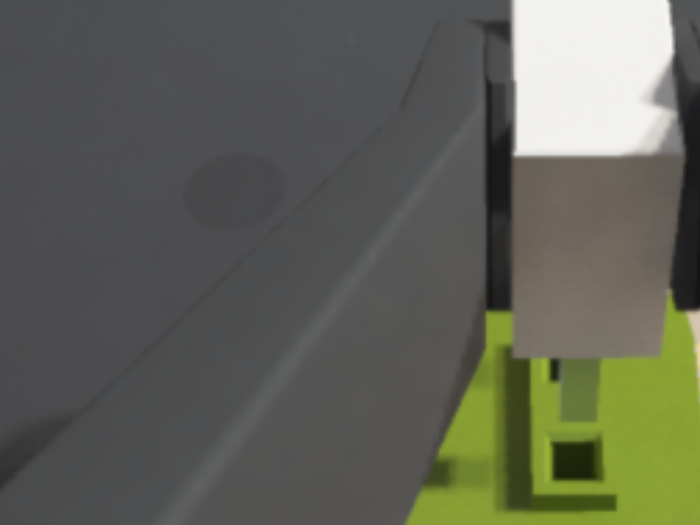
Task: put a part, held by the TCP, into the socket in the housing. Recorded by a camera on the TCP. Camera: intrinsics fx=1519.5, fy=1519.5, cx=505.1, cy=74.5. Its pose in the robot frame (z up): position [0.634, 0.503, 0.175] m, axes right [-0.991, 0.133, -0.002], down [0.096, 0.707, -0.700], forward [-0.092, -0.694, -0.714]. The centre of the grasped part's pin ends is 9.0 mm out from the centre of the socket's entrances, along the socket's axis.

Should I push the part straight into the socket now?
Yes. It's lined up and straight, so push it straight in.

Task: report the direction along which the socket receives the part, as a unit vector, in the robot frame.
[0.00, 0.00, -1.00]

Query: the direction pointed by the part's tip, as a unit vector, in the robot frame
[0.00, 0.00, -1.00]

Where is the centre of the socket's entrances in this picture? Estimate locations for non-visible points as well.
[571, 407]

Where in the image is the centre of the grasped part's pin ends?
[575, 355]

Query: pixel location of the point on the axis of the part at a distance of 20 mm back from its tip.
[581, 233]

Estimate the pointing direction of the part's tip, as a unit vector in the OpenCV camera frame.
[0.00, 0.70, 0.71]

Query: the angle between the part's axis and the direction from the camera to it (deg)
34

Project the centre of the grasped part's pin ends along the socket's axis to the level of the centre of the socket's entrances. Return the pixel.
[572, 403]

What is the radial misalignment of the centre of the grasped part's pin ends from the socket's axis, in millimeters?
0
